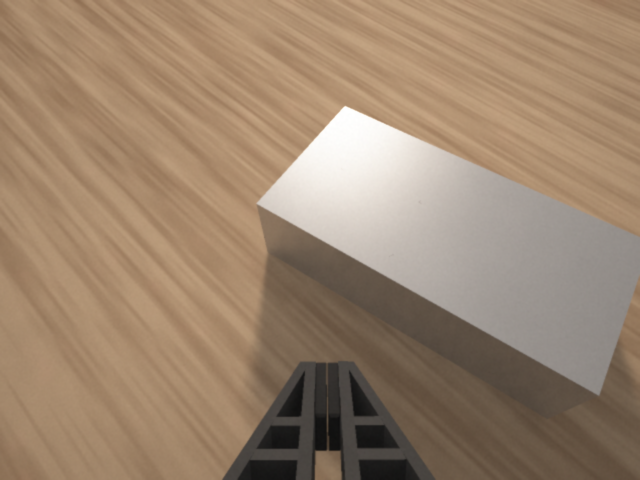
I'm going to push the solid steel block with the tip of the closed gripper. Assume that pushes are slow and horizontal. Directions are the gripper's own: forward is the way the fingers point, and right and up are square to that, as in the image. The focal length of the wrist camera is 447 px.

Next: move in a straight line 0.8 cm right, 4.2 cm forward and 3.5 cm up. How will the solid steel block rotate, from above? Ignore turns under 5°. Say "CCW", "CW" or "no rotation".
CW
